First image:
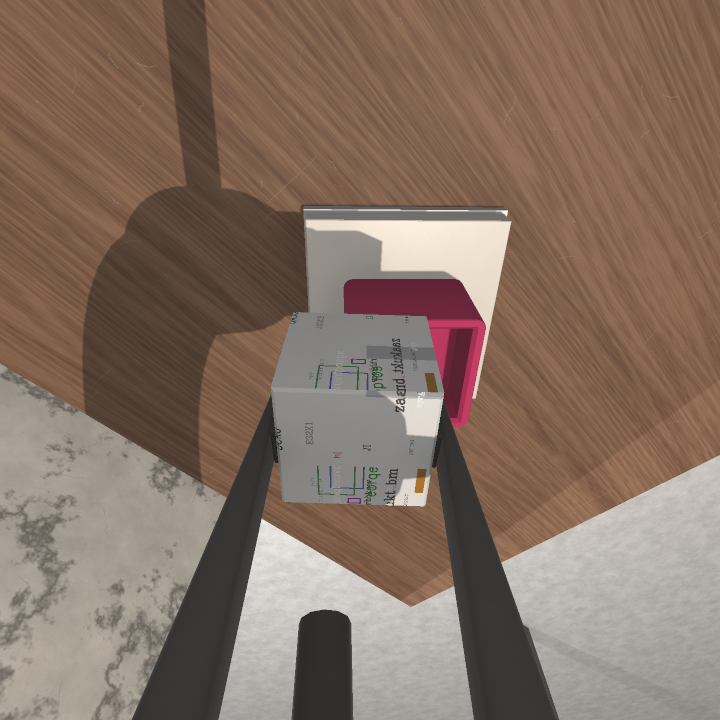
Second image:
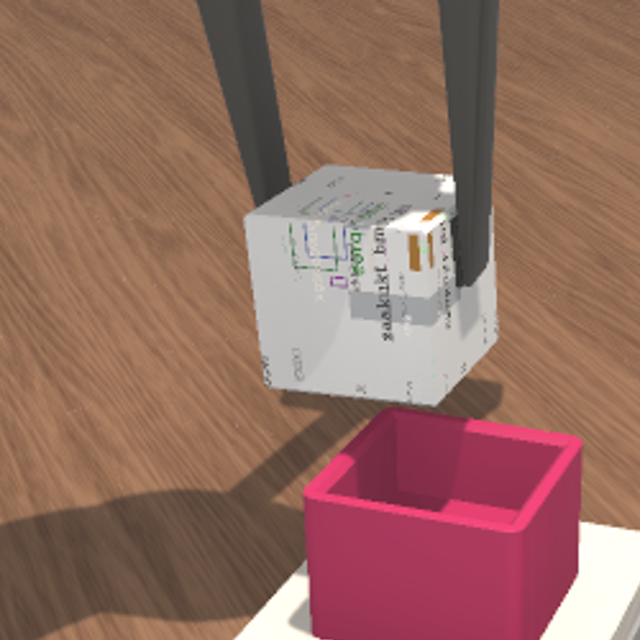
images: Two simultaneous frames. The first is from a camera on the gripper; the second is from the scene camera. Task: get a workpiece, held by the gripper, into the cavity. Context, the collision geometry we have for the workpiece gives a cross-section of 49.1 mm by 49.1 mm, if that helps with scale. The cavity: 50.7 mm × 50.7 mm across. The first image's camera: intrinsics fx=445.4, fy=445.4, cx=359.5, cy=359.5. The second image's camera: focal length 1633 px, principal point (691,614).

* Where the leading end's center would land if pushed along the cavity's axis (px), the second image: (387,423)
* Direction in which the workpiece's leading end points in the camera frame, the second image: [-0.02, 0.86, 0.51]
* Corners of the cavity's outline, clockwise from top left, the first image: (356,331), (474,330), (457,420), (355,421)
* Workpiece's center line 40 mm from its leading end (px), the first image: (356,437)
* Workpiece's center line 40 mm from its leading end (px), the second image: (374,224)
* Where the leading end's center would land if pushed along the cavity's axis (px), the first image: (356,344)
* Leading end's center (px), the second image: (385,364)
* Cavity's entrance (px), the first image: (410,378)
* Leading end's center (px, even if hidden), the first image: (358,367)

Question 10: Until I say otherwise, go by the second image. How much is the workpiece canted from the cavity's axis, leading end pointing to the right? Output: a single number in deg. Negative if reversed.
3
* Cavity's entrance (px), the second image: (448,464)
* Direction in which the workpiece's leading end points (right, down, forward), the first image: [0.01, -0.55, 0.83]

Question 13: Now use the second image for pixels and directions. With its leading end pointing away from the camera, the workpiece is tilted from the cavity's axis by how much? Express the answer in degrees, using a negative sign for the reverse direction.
-1

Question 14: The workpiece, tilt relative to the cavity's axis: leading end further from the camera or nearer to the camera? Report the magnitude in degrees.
Nearer, 1°
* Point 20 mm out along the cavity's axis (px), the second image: (447,397)
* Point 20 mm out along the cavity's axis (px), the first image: (417,406)

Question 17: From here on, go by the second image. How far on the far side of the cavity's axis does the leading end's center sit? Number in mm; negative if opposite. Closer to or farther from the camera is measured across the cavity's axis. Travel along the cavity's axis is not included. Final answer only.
26.6

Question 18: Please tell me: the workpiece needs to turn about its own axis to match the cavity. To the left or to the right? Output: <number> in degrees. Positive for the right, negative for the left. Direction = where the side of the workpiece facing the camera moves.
1

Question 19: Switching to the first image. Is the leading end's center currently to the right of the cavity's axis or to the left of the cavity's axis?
Left

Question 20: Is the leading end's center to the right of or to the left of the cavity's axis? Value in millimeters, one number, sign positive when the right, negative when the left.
-21.5

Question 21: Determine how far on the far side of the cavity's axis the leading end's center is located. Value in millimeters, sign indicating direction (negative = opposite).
-22.7

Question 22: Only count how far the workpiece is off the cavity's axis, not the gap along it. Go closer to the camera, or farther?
Farther.
